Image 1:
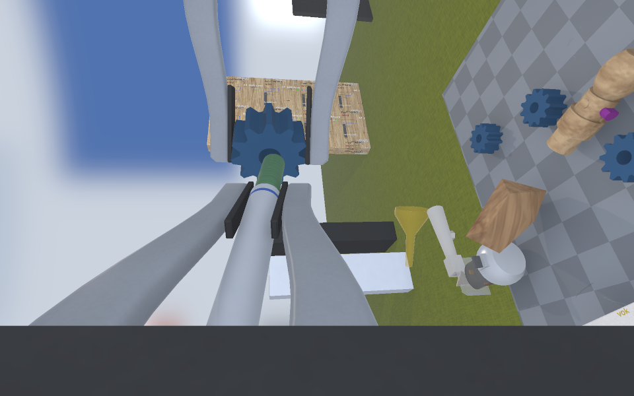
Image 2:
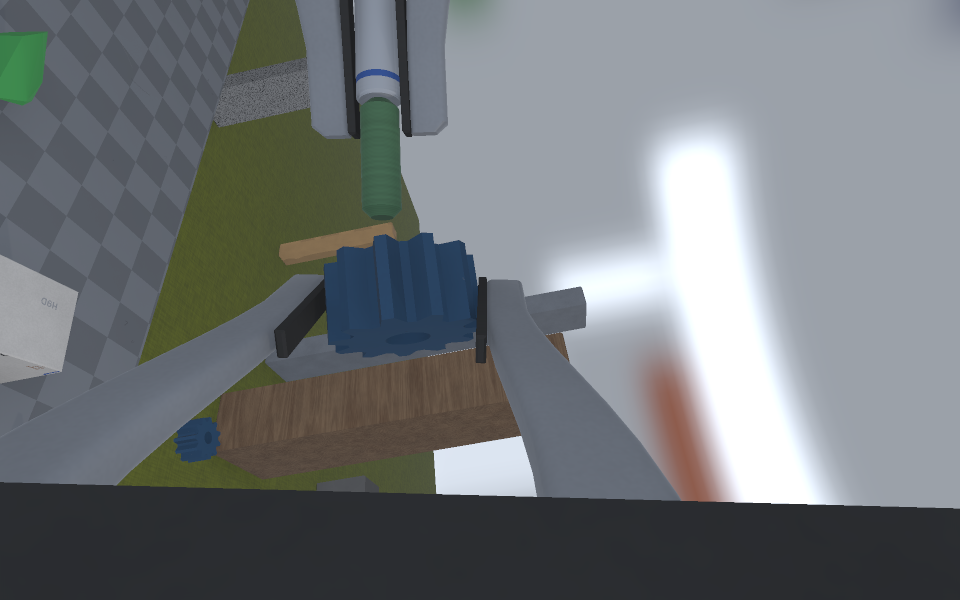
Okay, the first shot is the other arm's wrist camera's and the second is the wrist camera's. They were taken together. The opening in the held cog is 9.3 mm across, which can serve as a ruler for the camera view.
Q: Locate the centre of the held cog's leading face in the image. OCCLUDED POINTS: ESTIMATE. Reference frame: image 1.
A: (269, 157)
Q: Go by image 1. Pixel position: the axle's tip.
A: (274, 161)
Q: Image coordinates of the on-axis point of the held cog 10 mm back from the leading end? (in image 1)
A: (269, 143)
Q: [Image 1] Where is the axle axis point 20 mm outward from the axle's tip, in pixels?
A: (279, 141)
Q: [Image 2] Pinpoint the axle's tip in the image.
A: (382, 217)
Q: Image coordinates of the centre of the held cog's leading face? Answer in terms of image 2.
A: (400, 265)
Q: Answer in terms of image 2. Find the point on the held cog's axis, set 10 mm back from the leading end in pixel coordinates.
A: (405, 309)
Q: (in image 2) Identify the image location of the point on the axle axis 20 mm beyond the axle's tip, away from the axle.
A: (384, 312)
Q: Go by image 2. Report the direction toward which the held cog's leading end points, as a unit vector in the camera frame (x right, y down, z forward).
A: [-0.15, -0.94, 0.30]
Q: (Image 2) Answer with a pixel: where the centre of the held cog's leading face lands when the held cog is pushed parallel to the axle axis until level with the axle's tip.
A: (399, 220)
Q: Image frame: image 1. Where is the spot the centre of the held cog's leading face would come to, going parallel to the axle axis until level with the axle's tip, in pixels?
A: (266, 168)
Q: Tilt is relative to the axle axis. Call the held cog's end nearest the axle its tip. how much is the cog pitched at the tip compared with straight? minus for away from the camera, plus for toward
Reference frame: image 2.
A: -14°
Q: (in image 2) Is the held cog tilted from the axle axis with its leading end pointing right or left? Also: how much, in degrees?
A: 4° left
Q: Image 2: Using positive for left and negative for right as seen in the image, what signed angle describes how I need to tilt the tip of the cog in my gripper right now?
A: -4°
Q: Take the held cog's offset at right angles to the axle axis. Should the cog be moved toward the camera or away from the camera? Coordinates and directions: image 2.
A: toward the camera
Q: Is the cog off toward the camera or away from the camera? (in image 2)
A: away from the camera
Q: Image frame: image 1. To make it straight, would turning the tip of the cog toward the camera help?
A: Yes
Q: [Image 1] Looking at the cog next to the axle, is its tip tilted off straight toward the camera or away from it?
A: Its tip is tilted off away from the camera.
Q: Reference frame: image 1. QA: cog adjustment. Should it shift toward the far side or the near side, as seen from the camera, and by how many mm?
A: Near side, 3.5 mm
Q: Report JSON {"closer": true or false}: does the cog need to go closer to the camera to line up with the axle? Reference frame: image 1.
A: {"closer": true}
